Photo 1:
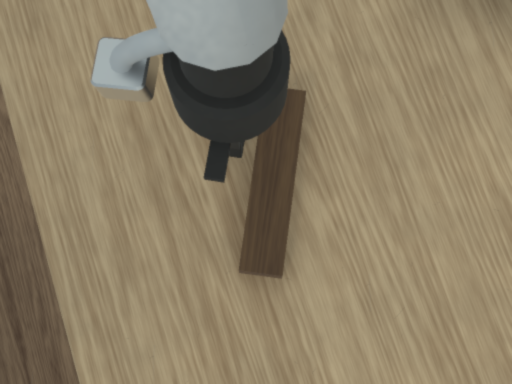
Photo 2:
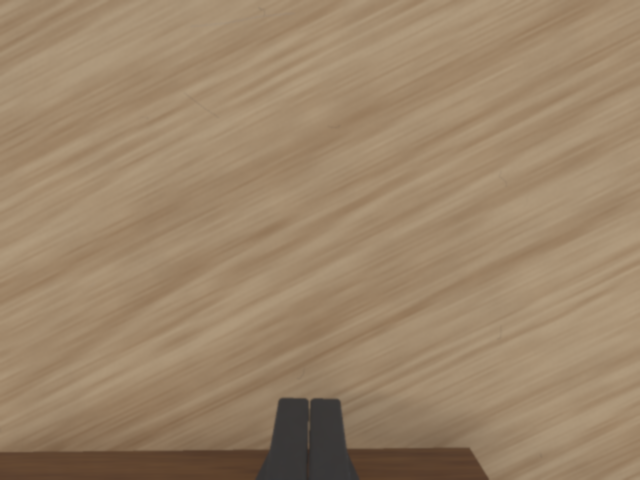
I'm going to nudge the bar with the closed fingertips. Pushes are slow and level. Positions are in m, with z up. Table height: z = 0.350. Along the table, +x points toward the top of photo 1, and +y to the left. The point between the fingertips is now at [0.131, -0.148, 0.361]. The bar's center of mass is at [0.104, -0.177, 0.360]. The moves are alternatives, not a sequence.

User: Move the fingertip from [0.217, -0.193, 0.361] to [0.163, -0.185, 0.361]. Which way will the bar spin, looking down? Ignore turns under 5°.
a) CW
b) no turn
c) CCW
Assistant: b

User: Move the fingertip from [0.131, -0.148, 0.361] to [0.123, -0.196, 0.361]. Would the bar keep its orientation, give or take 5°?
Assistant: No.

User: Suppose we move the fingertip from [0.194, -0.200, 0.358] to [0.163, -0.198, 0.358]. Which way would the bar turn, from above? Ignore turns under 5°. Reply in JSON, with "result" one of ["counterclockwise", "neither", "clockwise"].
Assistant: {"result": "neither"}

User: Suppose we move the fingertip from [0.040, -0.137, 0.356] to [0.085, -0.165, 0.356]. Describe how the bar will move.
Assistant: It slides, and turns counterclockwise by about 10° (seen from above).

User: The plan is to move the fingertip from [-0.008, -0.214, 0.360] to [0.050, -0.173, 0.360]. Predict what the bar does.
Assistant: It slides, and turns clockwise by about 15° (seen from above).

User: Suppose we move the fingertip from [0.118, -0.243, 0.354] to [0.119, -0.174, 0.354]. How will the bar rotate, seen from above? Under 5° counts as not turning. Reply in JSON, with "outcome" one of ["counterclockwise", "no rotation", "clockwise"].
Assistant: {"outcome": "counterclockwise"}

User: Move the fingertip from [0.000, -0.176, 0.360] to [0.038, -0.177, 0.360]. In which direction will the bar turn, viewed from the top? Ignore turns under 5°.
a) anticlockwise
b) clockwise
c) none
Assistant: c

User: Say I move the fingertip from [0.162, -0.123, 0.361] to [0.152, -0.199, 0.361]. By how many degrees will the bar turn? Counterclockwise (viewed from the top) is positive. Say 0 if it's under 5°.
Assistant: -24
